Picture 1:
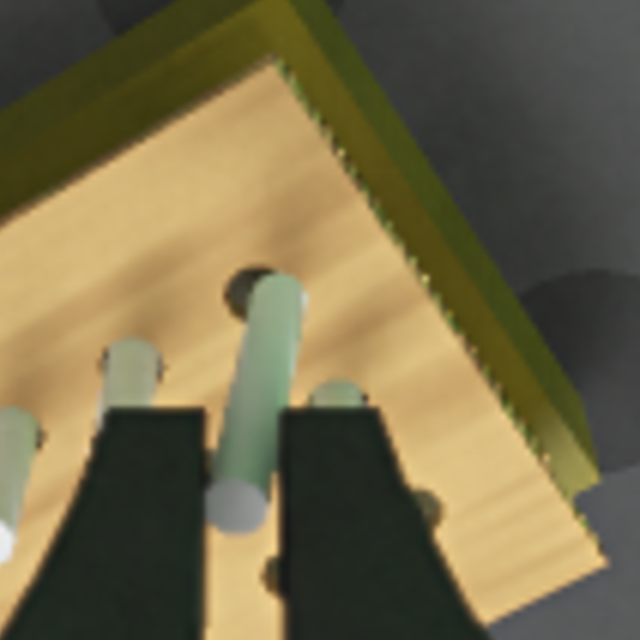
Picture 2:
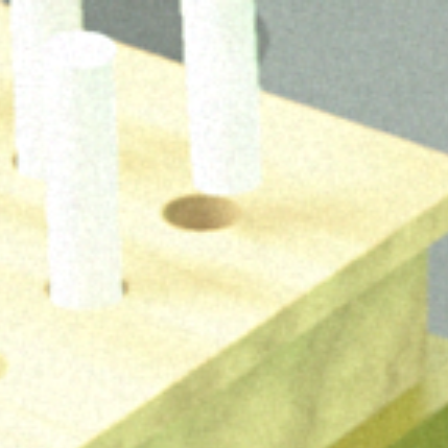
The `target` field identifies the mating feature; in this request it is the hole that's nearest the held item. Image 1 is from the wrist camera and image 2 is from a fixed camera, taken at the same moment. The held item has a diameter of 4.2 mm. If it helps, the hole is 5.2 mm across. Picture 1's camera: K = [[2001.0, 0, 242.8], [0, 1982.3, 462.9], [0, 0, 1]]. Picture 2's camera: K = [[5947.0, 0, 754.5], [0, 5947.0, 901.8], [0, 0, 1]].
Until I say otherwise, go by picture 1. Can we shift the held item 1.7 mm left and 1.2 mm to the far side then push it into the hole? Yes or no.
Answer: No. Swing the held item's rear end 5° right, pivoting on its tip. Then make that move, and slide it straight in.
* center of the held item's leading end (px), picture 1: (279, 298)
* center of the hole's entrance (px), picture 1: (257, 295)
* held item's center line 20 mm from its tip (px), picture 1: (252, 427)
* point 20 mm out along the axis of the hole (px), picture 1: (251, 419)
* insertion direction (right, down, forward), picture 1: [0.03, -0.50, 0.86]
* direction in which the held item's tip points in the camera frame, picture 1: [0.11, -0.51, 0.85]
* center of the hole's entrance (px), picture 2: (201, 212)
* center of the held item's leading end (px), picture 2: (228, 180)
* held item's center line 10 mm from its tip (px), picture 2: (219, 30)
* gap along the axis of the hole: 3.0 mm
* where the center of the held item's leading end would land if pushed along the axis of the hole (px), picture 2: (229, 222)
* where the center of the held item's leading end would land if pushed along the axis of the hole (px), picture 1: (280, 281)
